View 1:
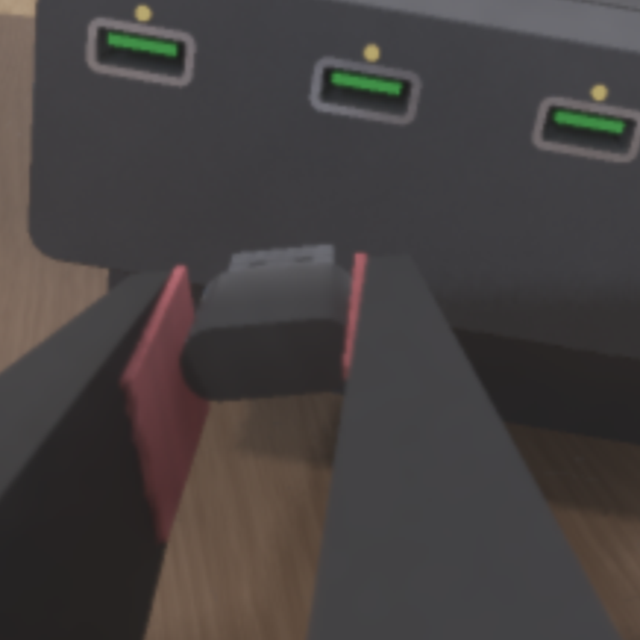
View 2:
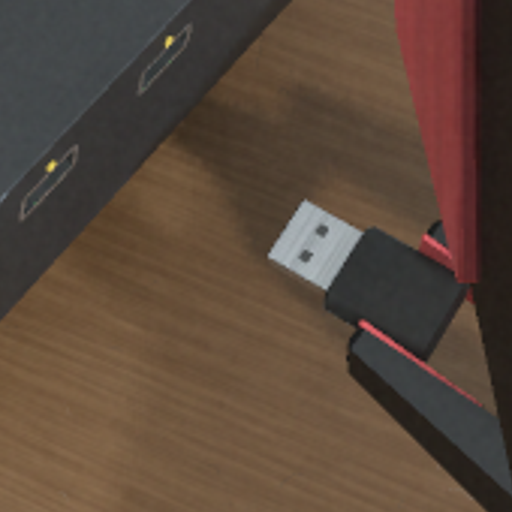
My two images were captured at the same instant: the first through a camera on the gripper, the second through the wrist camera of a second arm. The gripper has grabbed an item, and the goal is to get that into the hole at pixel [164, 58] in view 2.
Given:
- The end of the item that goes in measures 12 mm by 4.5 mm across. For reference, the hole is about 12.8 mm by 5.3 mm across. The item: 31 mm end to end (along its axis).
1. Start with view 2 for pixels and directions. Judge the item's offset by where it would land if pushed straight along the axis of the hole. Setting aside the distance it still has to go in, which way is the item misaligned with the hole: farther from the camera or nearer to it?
Farther
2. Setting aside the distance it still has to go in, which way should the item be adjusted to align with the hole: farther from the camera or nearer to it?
Nearer
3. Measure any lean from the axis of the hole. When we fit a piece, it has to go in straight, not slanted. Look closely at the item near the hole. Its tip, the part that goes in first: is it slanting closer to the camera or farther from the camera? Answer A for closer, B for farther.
B
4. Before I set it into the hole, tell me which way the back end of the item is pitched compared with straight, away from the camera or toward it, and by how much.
Toward the camera by 5°
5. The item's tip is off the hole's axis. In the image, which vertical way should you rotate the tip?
Up
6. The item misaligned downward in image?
Yes
